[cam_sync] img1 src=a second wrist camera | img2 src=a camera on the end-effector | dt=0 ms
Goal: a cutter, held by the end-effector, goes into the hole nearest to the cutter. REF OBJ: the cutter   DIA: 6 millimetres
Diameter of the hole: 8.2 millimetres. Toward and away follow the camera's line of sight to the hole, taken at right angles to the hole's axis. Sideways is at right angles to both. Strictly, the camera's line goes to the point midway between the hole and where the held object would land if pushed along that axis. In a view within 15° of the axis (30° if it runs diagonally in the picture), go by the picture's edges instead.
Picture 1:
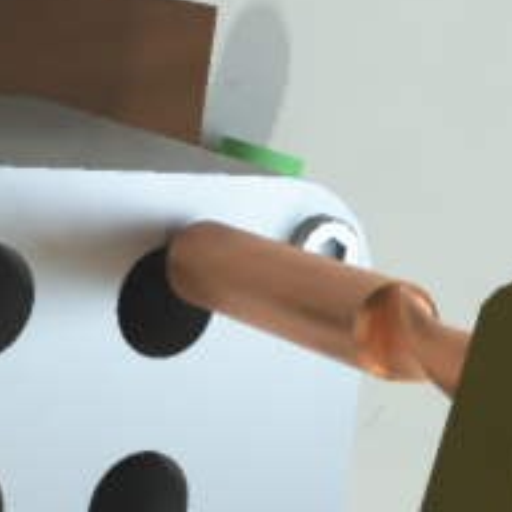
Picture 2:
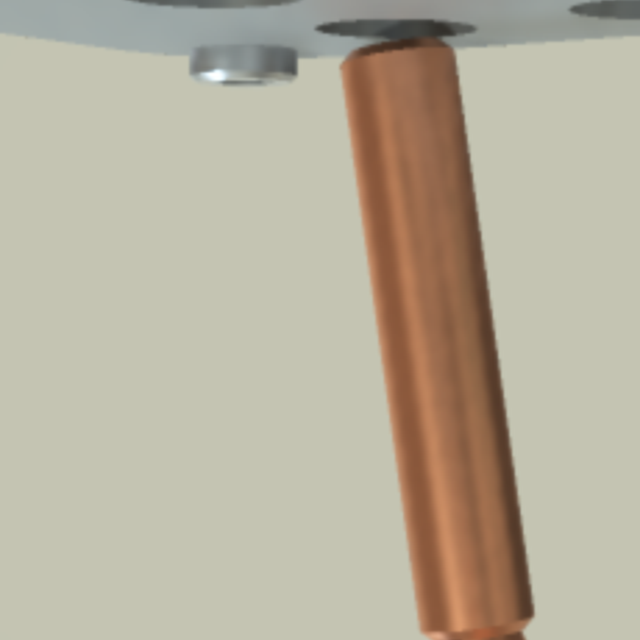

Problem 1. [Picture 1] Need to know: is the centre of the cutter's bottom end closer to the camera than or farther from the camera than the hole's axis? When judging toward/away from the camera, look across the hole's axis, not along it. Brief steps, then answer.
Picture 1: leading end at [201, 260], hole at [167, 301]
Picture 2: leading end at [395, 47], hole at [396, 29]
Let g be the gap along the axis, d the offset away from picture 1's camera, and s the offset downward in picture 1
s ≈ -3.5 mm
In picture 1 it looks 1.1 mm out along the axis: 0.54 g + 0.84 d + 0.02 s = 1.1
In picture 2 it looks 0.9 mm out along the axis: 0.99 g + 0.03 d - 0.11 s = 0.9
Solving: g = 0.5 mm, d = 1.1 mm
Answer: farther

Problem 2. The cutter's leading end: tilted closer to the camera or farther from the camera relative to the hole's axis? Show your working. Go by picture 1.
Leading end at [201, 260]
30 mm back along its center line: [396, 331]
If it were straight, that would be at [448, 355]
The difference has a component of 54.0 px closer to the camera
At about 12.64 px/mm, that's 54.0 / 12.64 = 4.3 mm
Its tail end leans asin(4.3 / 30) = 8° that way, so its leading end points farther from the camera
Answer: farther

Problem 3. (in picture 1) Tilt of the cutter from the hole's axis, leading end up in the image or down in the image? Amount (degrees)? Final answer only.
0°
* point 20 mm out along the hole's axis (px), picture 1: [321, 366]
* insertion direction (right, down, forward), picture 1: [-0.62, -0.02, 0.78]
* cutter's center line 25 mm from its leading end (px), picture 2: [463, 527]
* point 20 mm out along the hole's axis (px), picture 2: [397, 428]
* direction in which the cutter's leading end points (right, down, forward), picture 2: [-0.14, -0.99, 0.01]
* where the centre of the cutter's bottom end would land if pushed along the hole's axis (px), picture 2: [395, 37]
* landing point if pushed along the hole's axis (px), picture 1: [198, 259]

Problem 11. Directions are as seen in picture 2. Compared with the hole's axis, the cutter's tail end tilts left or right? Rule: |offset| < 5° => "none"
right

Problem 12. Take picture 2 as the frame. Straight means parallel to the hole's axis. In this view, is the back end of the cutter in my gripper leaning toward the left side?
No
